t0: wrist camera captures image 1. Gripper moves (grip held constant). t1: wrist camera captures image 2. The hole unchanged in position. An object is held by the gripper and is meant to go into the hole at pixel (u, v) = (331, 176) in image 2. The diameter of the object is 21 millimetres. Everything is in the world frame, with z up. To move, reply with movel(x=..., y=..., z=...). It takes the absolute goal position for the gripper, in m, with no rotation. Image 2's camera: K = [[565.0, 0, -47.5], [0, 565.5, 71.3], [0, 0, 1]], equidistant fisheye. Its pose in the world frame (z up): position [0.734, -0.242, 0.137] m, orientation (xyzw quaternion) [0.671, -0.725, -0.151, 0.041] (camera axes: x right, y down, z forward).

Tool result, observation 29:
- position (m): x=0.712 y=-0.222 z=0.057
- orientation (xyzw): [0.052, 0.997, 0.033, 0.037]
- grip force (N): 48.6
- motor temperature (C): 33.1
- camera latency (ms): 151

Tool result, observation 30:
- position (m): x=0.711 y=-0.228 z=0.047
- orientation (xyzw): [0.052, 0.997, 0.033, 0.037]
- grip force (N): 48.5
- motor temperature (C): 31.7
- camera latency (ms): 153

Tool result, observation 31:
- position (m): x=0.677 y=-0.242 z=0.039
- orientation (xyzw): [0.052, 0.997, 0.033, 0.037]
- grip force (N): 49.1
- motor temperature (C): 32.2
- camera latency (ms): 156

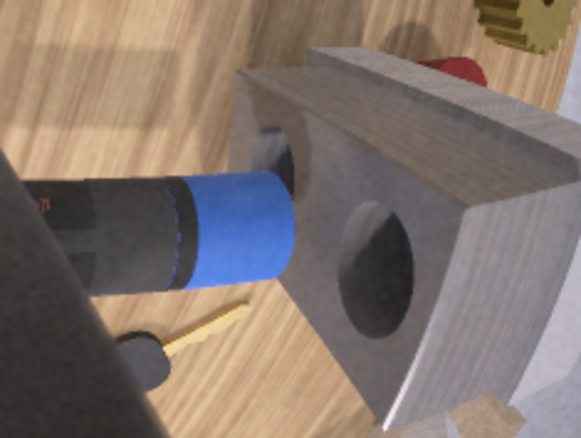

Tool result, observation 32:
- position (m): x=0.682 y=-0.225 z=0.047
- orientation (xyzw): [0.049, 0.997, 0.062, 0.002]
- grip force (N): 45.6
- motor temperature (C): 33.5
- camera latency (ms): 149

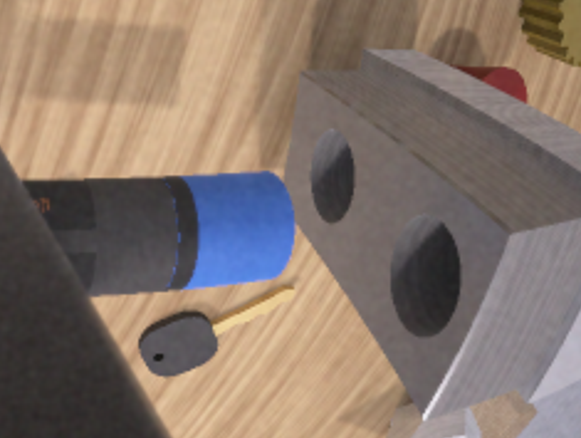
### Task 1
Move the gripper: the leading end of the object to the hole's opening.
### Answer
movel(x=0.681, y=-0.249, z=0.028)

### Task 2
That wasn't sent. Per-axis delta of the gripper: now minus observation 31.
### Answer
x=0.005 y=0.017 z=0.008
